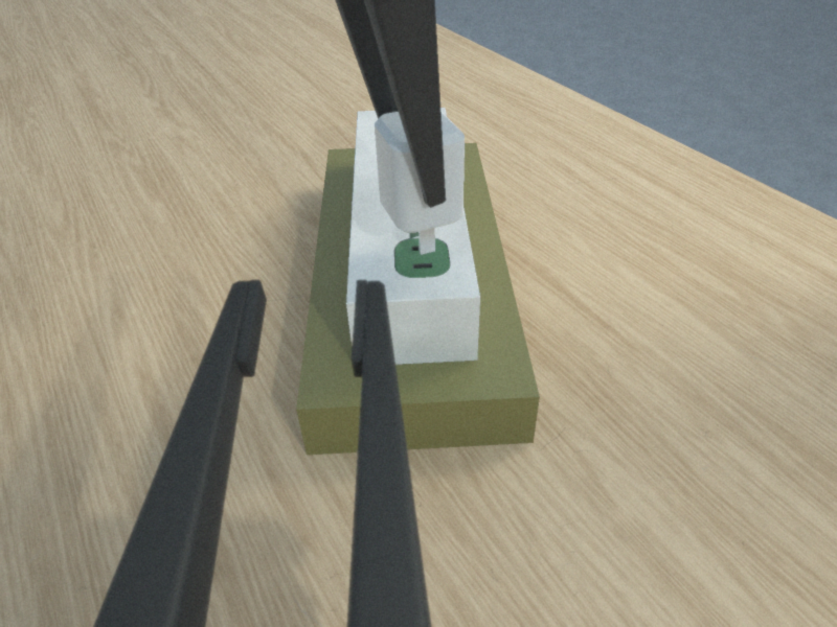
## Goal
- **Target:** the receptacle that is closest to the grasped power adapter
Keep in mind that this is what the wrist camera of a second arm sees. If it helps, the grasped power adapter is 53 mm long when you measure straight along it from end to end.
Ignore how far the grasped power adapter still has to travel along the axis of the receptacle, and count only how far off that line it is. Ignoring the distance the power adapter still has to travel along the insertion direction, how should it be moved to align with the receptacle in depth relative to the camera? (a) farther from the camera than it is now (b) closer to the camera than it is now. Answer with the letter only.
a
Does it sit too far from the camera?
No.
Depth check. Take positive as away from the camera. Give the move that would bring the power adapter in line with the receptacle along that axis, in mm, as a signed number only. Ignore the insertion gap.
+1.4
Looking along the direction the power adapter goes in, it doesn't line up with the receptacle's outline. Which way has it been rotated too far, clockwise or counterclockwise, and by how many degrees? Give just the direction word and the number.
counterclockwise 18
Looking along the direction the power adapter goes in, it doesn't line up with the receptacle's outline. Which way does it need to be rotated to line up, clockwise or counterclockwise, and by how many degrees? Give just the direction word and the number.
clockwise 18
